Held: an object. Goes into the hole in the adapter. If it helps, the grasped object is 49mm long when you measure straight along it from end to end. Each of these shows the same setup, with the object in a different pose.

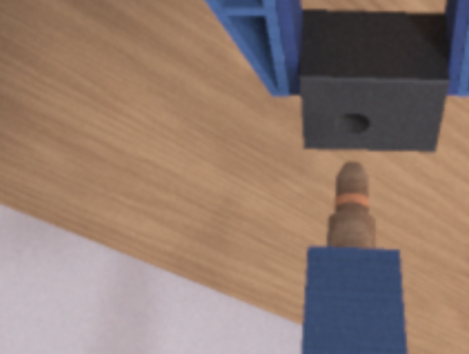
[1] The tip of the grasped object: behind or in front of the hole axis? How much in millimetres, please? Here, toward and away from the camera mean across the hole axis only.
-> In front, 0.1 mm

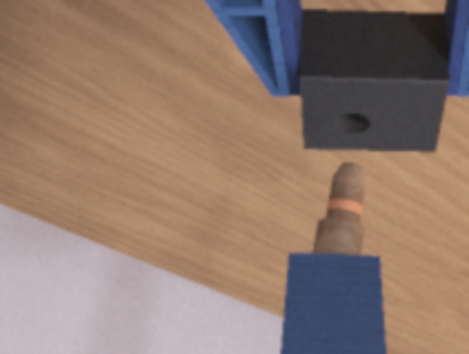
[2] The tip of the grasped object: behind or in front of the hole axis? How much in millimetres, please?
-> In front, 3.3 mm

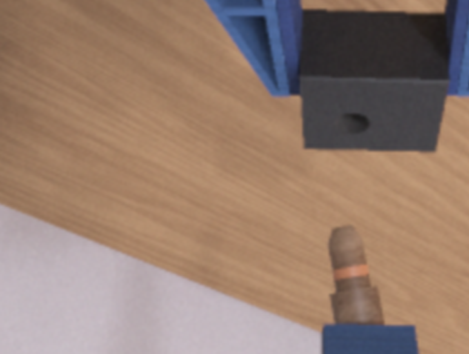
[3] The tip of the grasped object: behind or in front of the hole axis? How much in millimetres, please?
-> In front, 1.6 mm
